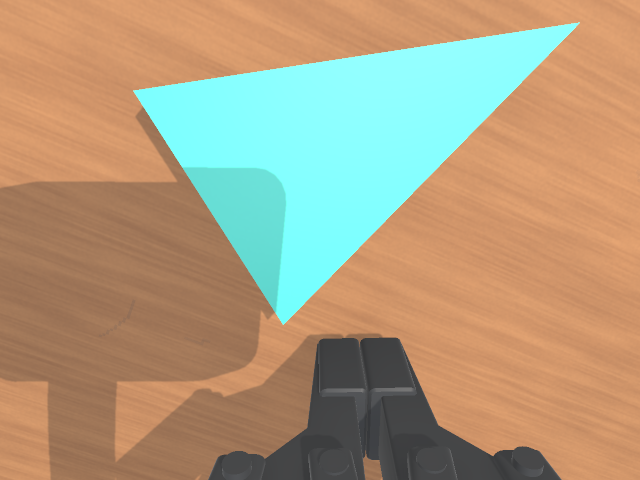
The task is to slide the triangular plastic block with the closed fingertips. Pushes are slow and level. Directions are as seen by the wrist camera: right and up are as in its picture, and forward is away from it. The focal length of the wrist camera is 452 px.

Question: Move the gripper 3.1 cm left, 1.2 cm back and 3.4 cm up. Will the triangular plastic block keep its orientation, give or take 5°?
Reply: No
